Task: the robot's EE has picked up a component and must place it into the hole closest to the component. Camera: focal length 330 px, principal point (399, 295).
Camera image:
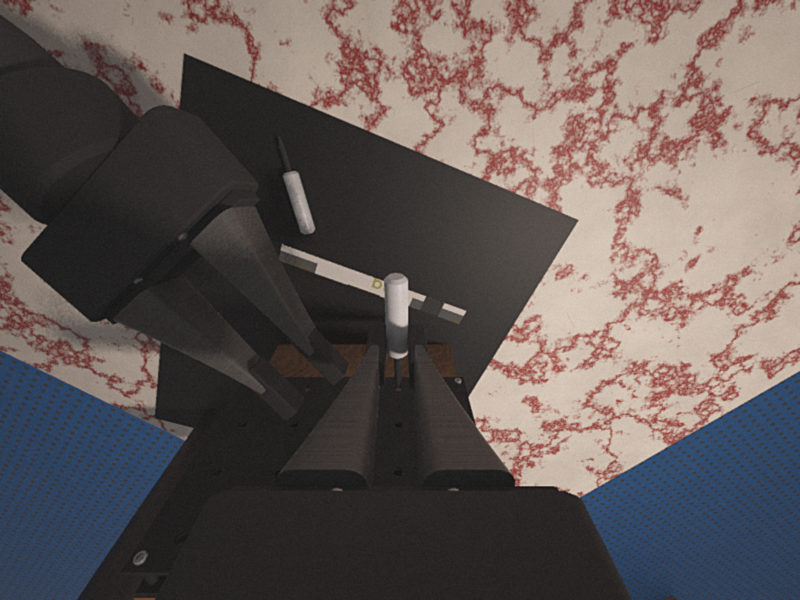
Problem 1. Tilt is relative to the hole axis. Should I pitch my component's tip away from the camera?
No.

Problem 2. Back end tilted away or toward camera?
toward

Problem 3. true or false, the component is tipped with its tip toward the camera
false
